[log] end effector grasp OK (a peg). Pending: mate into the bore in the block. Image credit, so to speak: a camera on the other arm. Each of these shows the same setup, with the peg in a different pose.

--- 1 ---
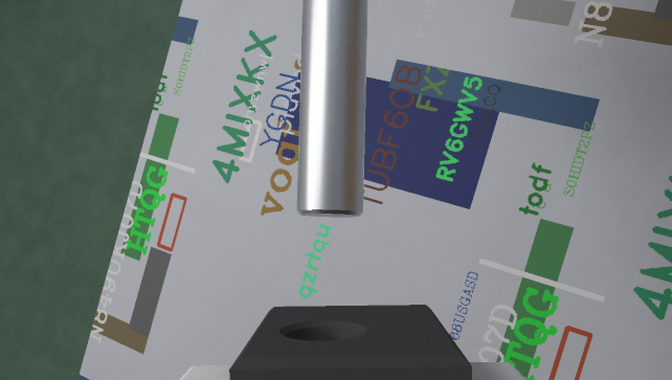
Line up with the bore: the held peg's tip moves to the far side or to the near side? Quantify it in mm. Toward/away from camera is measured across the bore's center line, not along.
near side, 5.2 mm
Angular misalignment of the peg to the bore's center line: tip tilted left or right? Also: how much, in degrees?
left, 2°
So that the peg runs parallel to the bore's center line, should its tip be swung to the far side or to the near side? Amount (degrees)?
far side, 5°
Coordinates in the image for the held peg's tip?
(329,215)
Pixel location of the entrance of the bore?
(322,330)
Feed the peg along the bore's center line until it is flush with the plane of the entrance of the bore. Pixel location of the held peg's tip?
(331,322)

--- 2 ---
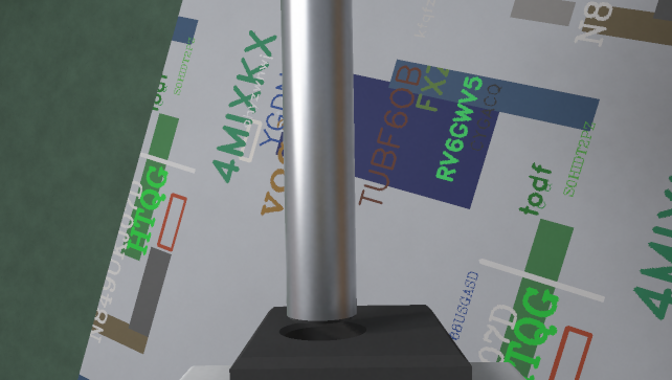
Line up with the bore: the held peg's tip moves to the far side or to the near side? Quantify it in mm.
far side, 0.2 mm
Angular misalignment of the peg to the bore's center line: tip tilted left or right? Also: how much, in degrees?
0°
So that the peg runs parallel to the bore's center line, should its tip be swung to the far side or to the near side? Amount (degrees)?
0°
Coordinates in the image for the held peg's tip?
(321,317)
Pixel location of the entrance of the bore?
(322,330)
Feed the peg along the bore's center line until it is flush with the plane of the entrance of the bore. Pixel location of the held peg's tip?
(322,330)

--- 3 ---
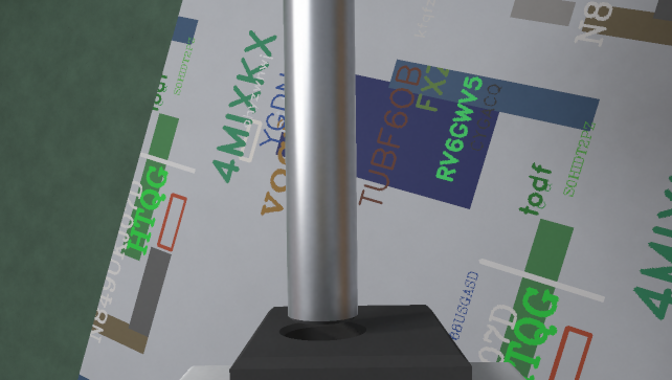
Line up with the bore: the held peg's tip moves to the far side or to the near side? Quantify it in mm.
far side, 0.3 mm
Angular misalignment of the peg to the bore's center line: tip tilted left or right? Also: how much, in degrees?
0°
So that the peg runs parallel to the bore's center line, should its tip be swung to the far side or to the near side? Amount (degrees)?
0°
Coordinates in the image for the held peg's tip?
(322,317)
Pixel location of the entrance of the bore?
(322,330)
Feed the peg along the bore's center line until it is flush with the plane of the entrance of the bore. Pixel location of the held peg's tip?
(323,330)

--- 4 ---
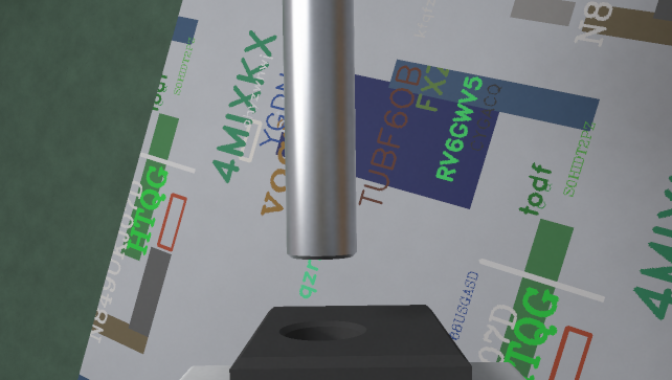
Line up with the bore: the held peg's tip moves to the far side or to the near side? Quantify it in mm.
0.0 mm
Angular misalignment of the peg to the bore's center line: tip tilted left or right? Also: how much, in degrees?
0°
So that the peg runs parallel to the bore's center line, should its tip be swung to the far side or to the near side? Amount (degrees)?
0°
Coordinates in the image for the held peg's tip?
(321,256)
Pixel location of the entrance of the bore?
(322,330)
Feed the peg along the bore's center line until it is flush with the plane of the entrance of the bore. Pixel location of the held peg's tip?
(322,330)

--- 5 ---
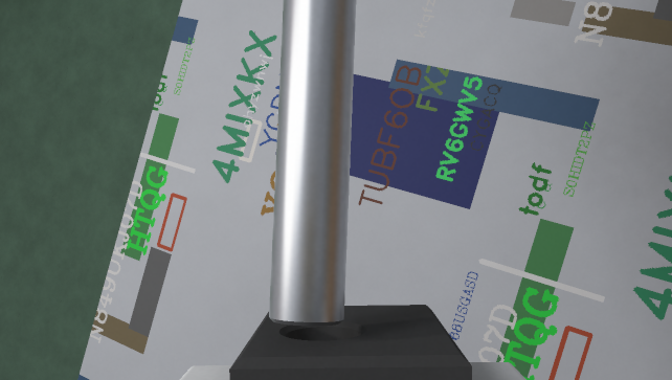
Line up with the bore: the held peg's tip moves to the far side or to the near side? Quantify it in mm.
far side, 6.1 mm
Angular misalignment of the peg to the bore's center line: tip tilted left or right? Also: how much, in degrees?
left, 3°
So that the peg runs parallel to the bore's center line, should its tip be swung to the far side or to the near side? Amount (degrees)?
far side, 5°
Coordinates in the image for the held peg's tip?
(306,321)
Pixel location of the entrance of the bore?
(322,330)
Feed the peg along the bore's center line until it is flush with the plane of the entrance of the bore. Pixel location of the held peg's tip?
(306,340)

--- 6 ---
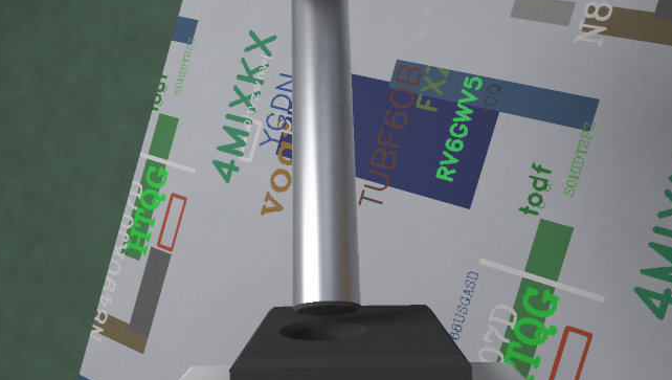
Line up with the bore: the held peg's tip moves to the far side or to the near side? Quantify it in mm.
near side, 2.3 mm
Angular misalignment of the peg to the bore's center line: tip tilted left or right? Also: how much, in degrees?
0°
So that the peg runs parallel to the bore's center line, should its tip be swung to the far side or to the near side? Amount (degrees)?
far side, 21°
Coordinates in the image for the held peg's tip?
(326,310)
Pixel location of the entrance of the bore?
(322,330)
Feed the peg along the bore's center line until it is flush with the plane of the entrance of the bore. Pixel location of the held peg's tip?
(327,326)

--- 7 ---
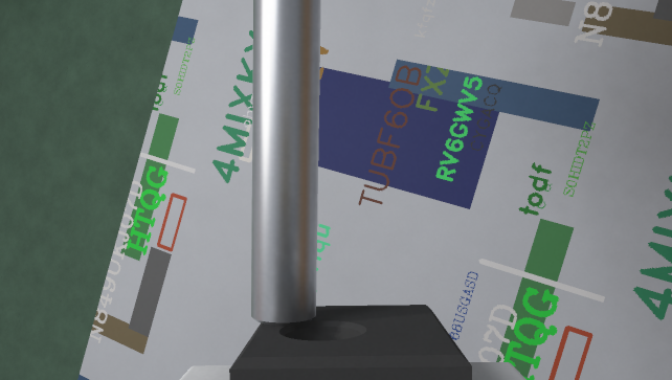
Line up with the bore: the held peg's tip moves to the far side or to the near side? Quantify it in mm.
near side, 8.0 mm
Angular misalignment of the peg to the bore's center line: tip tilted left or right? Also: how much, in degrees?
left, 2°
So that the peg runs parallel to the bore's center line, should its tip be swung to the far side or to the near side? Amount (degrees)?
near side, 2°
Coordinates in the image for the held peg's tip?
(283,318)
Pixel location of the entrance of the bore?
(322,330)
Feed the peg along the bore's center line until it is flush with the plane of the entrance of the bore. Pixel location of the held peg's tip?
(283,320)

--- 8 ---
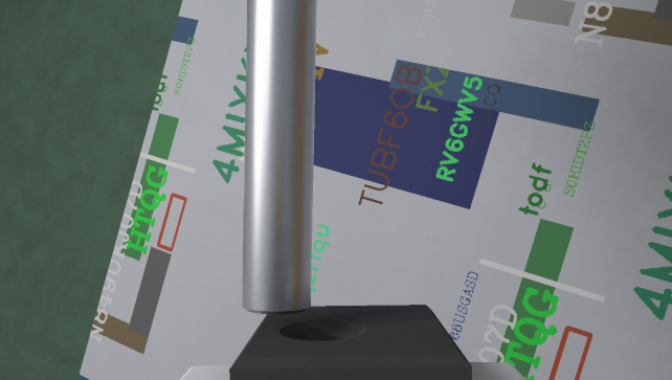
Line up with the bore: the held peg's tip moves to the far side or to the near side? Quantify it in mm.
near side, 2.6 mm
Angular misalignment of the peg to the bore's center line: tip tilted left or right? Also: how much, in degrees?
left, 2°
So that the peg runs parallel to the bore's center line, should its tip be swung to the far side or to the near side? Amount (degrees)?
far side, 1°
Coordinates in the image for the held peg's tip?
(276,308)
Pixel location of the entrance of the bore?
(322,330)
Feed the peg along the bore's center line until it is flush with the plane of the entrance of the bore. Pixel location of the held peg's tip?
(276,327)
